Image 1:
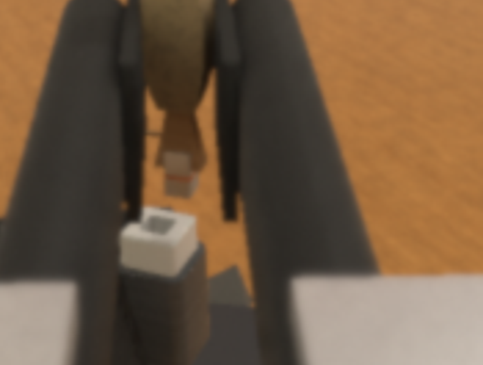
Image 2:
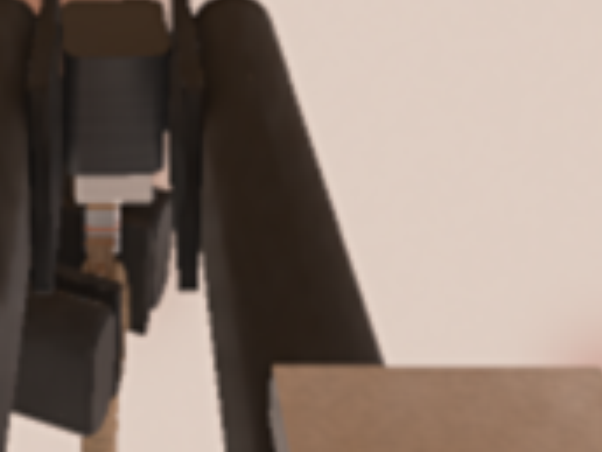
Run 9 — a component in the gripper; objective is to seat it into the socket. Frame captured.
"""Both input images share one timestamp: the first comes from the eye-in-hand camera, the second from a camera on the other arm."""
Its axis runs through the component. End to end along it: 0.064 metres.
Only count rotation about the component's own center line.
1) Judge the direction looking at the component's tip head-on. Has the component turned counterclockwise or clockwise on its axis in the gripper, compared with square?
counterclockwise
